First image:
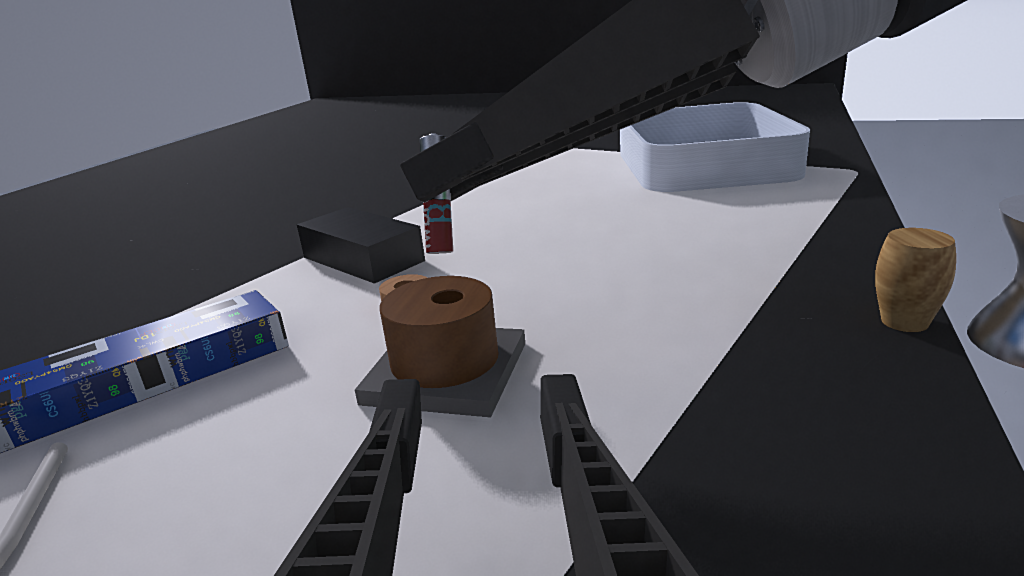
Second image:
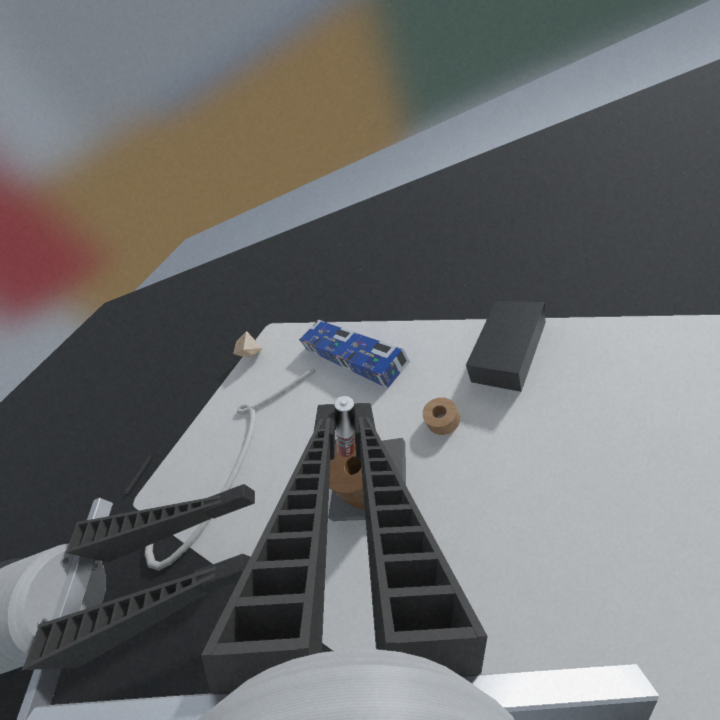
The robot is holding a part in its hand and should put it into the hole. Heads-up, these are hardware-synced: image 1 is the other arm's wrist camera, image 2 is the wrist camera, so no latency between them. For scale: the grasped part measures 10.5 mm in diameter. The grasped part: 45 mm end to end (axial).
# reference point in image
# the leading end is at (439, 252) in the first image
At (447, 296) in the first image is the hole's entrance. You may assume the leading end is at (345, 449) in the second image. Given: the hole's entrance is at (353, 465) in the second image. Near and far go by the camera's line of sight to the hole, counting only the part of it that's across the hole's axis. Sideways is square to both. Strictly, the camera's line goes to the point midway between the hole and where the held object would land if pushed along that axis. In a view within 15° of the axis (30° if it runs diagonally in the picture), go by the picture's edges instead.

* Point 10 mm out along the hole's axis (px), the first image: (444, 273)
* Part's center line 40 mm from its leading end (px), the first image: (433, 148)
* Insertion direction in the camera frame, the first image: [0.08, 0.90, 0.42]
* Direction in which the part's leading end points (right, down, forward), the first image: [0.06, 1.00, 0.00]
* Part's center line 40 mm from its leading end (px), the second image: (344, 408)
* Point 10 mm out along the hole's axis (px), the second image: (346, 458)
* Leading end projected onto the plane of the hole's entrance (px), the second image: (357, 461)
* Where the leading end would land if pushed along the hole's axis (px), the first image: (445, 293)

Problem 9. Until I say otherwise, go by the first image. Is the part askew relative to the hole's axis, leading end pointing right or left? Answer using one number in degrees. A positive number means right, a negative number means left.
-4.5

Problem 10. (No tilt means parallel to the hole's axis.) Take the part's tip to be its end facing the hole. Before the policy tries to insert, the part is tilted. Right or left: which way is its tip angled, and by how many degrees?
Left, 4.5 degrees

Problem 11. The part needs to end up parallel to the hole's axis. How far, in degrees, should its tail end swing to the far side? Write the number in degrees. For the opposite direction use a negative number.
-24.6

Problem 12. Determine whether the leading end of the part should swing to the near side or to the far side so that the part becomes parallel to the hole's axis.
Far side

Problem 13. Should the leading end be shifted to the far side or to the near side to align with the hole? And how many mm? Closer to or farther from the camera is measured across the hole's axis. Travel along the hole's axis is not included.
Near side, 3.3 mm

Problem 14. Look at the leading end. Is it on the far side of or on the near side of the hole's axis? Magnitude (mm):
Far side, 3.3 mm
